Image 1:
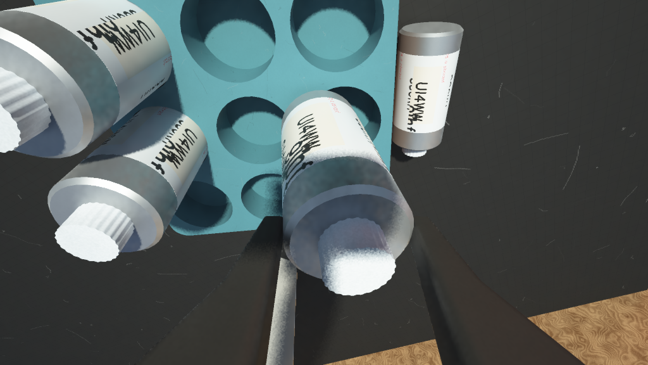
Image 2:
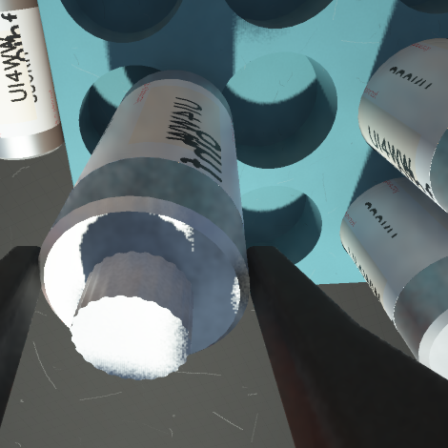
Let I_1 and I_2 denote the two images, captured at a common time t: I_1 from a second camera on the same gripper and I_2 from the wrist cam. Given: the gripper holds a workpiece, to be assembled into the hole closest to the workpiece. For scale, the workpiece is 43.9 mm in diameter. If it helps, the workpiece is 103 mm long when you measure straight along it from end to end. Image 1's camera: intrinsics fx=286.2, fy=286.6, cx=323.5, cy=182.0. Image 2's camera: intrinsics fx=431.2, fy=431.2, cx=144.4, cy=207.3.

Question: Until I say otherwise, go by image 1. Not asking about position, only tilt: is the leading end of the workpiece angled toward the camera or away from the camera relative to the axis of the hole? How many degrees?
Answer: away, 2°
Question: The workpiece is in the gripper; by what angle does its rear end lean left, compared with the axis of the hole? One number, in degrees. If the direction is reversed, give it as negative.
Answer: -6
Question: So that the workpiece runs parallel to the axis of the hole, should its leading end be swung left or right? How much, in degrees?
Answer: right, 6°
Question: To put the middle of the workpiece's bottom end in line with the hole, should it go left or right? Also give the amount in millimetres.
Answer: right, 14 mm
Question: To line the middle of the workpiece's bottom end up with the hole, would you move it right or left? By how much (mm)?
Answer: right, 14 mm
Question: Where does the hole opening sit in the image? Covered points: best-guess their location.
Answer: (343, 124)
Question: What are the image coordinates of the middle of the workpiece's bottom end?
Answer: (319, 126)
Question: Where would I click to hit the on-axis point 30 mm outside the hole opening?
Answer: (347, 150)
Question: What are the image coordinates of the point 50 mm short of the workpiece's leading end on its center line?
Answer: (332, 173)
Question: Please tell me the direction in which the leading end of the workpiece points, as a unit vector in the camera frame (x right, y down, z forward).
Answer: [-0.13, -0.57, 0.81]
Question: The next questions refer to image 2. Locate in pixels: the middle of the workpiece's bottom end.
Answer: (173, 127)
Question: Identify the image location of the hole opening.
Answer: (136, 125)
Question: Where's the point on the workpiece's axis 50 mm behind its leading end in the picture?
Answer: (160, 192)
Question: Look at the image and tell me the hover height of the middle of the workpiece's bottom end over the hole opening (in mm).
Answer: 2 mm
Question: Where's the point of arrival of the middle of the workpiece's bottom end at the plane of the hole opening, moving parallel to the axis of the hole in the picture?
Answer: (173, 125)
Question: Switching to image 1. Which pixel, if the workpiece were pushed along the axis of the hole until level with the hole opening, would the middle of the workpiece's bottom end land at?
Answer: (319, 124)
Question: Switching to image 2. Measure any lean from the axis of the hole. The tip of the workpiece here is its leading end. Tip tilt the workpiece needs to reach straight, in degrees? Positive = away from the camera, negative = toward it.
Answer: +3°
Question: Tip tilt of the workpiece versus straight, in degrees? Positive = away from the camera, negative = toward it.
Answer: -3°
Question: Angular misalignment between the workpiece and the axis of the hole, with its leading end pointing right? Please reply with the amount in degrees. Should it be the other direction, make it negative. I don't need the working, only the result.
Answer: 6
